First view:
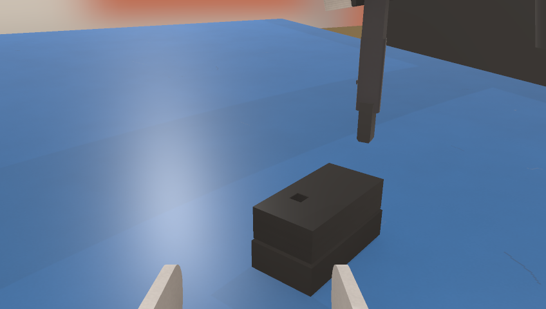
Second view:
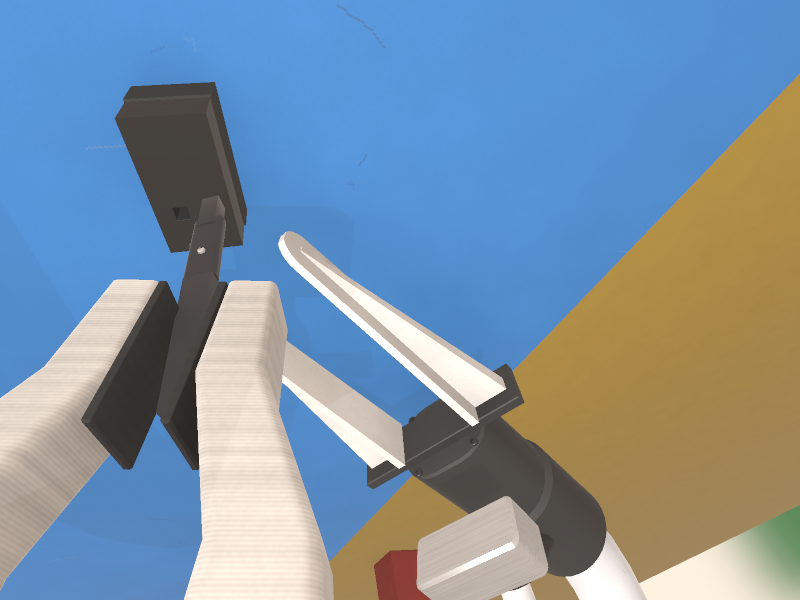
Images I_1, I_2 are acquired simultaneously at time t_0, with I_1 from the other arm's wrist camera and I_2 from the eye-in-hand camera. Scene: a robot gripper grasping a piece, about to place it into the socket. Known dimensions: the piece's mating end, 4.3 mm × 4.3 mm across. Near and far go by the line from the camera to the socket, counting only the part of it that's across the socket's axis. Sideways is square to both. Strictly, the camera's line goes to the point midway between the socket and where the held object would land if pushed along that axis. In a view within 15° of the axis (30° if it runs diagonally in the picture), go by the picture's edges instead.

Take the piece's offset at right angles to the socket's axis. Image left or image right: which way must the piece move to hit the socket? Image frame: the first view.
Image left
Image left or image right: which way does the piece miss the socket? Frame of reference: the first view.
Image right
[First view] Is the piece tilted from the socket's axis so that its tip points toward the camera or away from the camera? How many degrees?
0 deg
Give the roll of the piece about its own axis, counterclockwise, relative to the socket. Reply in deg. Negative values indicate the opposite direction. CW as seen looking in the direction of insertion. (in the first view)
+10
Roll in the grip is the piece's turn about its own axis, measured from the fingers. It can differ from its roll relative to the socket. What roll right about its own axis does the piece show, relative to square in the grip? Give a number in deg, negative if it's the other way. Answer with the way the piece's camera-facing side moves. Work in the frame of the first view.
+10
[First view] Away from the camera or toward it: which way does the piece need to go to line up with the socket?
toward
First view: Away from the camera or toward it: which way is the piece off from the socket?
away
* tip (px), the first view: (365, 140)
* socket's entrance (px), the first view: (299, 197)
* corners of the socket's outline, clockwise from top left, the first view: (289, 198), (297, 193), (308, 197), (300, 202)
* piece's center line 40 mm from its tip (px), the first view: (375, 12)
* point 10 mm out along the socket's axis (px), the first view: (299, 170)
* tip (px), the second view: (214, 202)
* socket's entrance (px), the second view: (182, 213)
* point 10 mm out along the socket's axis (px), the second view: (177, 231)
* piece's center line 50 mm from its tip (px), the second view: (191, 337)
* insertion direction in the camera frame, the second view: [-0.20, -0.68, 0.71]
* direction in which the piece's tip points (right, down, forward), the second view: [-0.20, -0.68, 0.71]
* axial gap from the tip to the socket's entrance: 19.8 mm
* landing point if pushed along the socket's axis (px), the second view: (220, 167)
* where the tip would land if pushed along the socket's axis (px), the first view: (360, 195)
